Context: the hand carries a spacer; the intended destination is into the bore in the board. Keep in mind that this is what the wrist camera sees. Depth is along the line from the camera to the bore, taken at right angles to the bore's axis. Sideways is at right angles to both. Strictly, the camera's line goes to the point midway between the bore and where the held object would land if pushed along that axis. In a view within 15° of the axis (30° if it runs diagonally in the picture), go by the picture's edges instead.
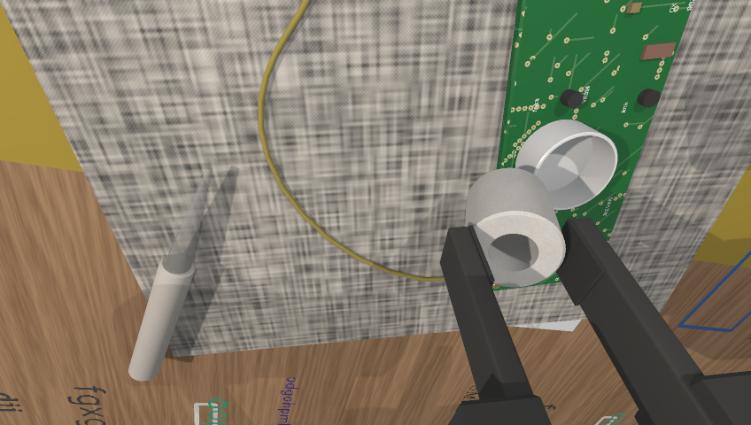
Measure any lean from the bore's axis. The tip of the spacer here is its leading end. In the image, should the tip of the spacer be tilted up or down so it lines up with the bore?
down
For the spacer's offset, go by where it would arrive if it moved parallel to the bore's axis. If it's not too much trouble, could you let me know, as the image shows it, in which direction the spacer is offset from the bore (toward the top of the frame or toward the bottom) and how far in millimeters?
Toward the bottom of the frame, 24.3 mm
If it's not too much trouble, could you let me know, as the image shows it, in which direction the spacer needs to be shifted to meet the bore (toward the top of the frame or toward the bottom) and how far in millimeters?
Toward the top of the frame, 24.3 mm
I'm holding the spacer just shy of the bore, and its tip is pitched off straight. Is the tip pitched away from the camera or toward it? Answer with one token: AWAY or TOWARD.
AWAY
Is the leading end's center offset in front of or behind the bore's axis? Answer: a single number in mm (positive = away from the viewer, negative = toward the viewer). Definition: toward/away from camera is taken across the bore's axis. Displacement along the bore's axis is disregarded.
-16.7
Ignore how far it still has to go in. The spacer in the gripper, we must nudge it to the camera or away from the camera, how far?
Away from the camera, 16.7 mm.
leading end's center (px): [506, 203]
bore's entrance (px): [574, 174]
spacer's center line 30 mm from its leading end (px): [512, 251]
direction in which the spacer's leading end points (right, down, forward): [0.25, -0.52, 0.82]
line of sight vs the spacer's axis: 30°
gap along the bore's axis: 6.5 mm
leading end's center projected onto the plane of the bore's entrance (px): [499, 195]
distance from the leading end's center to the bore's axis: 29.5 mm
